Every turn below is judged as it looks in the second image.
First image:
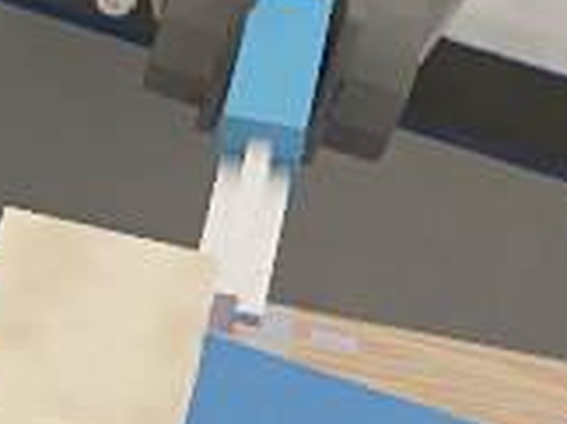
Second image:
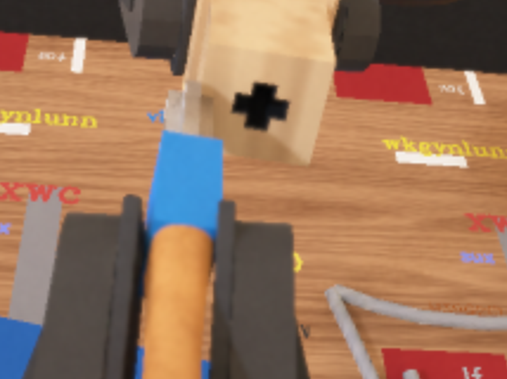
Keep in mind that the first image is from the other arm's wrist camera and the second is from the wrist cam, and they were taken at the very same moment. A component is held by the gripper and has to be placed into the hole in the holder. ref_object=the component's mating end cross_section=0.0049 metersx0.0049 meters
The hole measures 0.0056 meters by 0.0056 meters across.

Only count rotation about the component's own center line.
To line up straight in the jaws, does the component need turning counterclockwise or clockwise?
Counterclockwise
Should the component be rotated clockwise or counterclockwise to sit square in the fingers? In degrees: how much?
Counterclockwise, 9°
